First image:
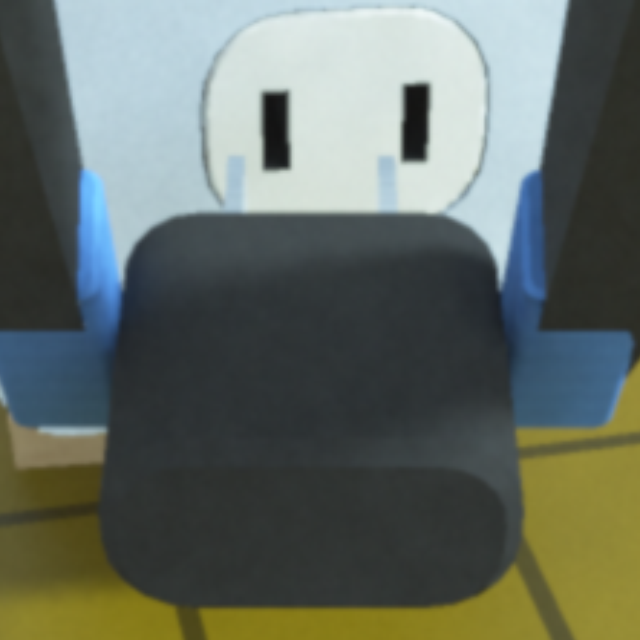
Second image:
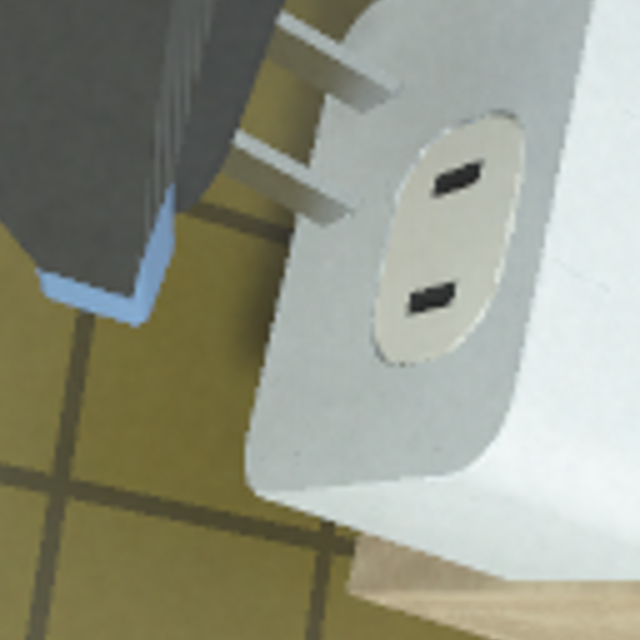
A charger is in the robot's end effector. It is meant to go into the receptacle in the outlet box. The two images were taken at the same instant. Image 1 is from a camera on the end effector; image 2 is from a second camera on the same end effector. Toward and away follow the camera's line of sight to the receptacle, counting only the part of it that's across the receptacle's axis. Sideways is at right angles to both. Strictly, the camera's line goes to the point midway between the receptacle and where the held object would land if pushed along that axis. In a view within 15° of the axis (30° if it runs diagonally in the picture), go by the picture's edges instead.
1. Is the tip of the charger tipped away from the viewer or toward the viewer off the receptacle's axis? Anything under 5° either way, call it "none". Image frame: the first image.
none
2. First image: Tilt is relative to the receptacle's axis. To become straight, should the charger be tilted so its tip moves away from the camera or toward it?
It should be tilted so its tip moves away from the camera.
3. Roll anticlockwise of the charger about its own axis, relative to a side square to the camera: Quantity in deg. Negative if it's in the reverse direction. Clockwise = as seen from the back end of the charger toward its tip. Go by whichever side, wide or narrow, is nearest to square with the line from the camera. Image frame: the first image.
0.0
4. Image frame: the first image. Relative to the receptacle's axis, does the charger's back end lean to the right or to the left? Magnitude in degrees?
Left, 7.5°
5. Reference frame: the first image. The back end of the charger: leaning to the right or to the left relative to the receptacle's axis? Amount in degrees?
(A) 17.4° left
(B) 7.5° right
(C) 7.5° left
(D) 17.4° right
C
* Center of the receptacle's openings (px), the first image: (345, 127)
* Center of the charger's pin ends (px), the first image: (311, 187)
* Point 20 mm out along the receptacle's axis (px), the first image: (376, 236)
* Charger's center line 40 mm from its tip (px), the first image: (311, 488)
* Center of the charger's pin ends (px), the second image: (365, 156)
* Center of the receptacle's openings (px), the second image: (444, 238)
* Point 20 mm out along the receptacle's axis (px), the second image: (276, 162)
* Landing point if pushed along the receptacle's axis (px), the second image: (452, 197)
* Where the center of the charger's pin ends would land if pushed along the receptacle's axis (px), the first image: (297, 130)
